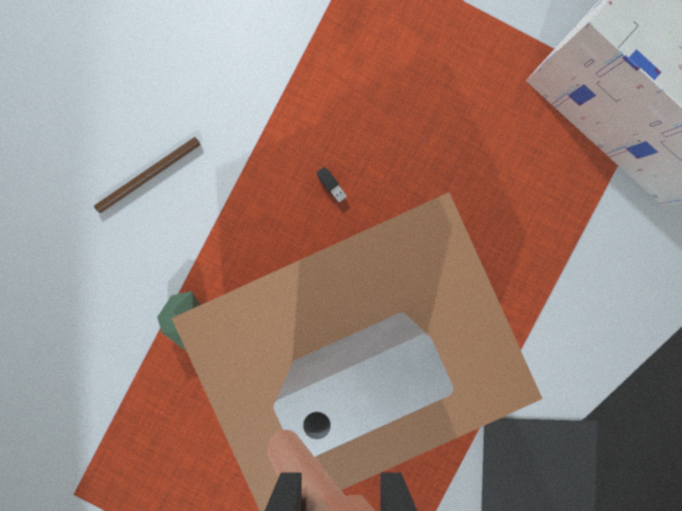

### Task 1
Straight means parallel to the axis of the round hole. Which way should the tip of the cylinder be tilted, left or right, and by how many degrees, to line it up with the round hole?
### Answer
Right, 17 degrees
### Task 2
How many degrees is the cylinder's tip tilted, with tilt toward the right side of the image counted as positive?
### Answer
-17°
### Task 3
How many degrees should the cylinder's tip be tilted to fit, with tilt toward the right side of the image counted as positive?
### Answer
17°
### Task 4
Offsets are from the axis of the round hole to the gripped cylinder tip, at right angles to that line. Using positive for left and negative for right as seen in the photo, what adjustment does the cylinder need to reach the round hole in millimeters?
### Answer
-10.3 mm
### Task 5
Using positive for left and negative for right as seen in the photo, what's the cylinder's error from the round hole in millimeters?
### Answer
+10.3 mm
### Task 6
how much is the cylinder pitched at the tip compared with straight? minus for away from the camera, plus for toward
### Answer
-12°
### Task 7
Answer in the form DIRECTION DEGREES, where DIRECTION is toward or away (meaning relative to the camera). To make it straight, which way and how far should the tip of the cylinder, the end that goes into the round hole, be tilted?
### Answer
toward 12
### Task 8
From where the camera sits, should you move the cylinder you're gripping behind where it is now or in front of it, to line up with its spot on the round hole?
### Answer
Behind
